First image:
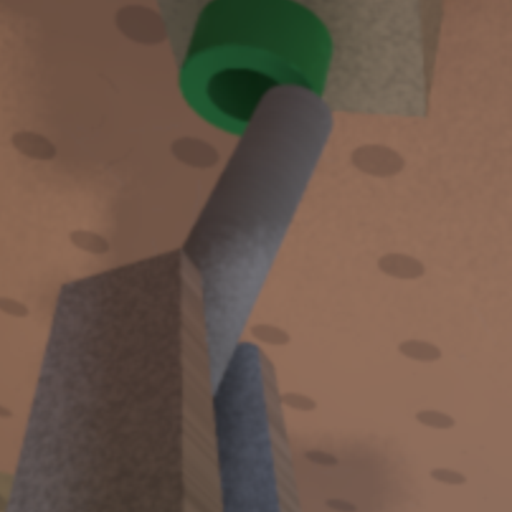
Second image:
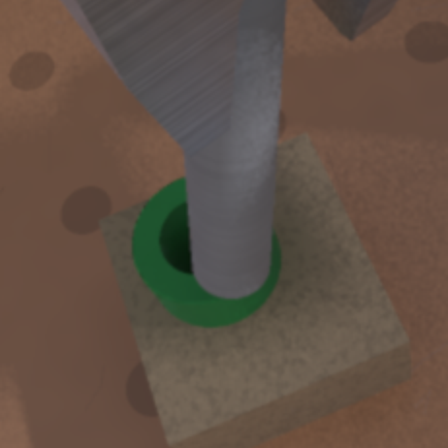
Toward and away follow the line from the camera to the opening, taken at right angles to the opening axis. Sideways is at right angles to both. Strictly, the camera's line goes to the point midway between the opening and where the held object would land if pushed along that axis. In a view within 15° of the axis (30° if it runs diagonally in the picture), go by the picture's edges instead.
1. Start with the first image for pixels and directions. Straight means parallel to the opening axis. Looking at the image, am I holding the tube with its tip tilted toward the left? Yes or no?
No

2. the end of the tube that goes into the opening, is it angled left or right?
right

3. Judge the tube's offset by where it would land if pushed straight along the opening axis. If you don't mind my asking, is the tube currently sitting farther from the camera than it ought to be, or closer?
closer

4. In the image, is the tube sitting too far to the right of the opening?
Yes

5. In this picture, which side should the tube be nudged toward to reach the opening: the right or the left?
It should be nudged toward the left.

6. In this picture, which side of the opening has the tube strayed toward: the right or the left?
It has strayed toward the right.

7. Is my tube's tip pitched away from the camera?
Yes.

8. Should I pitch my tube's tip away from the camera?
No.
